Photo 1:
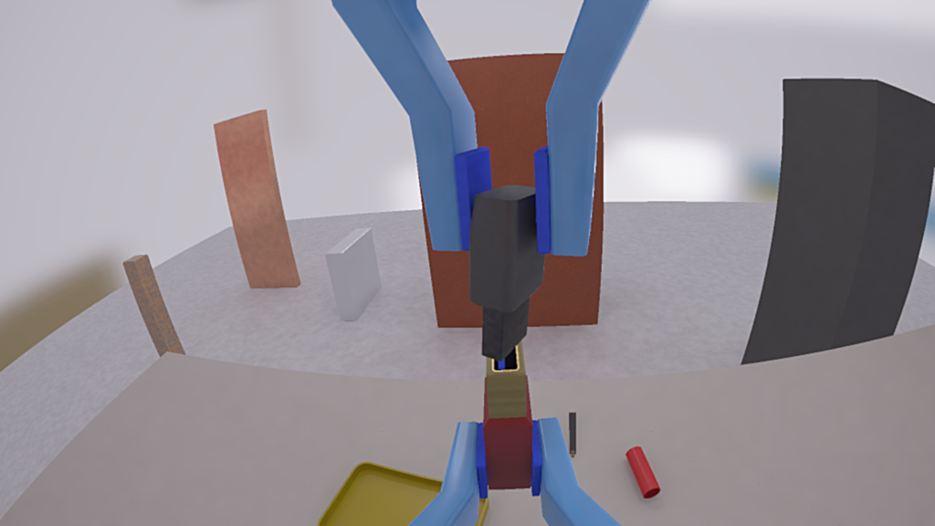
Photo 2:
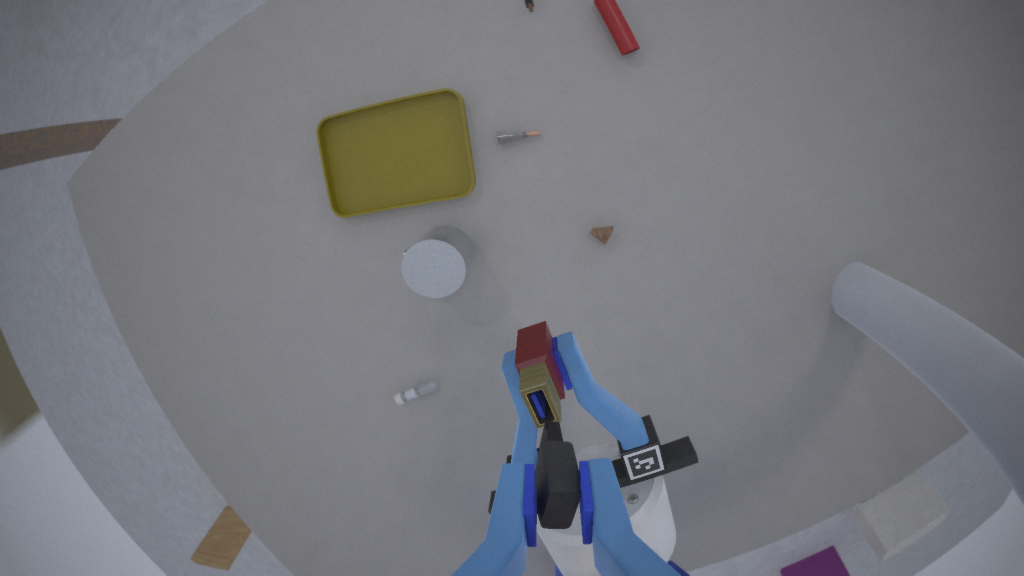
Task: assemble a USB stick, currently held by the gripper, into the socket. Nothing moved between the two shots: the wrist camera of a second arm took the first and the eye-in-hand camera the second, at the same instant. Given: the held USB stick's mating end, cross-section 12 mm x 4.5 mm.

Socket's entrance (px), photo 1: (505, 353)
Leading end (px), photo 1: (505, 345)
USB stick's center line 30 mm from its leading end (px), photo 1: (511, 200)
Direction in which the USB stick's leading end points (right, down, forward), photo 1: [0.00, 0.93, 0.36]
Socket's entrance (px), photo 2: (540, 407)
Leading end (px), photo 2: (548, 436)
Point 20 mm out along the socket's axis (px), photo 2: (541, 449)
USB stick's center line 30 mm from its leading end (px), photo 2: (559, 507)
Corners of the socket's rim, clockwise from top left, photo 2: (525, 394), (542, 389), (555, 419), (539, 424)
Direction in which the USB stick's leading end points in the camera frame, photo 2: [-0.02, -0.30, 0.95]
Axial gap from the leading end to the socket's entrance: 6.9 mm
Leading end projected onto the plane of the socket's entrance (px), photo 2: (548, 422)
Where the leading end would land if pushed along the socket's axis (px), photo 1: (506, 371)

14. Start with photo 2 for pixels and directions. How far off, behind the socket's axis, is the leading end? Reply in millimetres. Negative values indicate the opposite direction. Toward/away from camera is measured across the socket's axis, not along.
6.3

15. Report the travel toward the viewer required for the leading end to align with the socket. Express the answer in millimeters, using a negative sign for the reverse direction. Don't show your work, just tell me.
6.3

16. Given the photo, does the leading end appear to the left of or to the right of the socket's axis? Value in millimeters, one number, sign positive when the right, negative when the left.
2.2

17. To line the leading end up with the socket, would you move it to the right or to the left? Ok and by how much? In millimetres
Left, 2.2 mm

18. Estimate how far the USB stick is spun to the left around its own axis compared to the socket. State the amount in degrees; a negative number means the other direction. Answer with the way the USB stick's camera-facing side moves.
-29

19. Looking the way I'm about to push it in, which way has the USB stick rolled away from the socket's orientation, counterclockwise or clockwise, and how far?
Clockwise, 29°.

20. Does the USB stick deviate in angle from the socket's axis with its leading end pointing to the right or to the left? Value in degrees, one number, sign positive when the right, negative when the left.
-4

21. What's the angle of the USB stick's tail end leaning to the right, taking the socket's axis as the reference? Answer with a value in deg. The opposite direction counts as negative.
4

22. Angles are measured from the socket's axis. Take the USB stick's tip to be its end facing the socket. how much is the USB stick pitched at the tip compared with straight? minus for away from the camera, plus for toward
-3°

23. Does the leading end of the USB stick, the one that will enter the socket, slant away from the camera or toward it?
away

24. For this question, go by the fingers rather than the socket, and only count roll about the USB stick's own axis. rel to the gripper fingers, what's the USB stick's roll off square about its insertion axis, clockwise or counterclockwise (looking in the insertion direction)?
clockwise

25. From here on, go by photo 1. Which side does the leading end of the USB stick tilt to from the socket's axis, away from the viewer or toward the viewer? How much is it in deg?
Toward, 1°
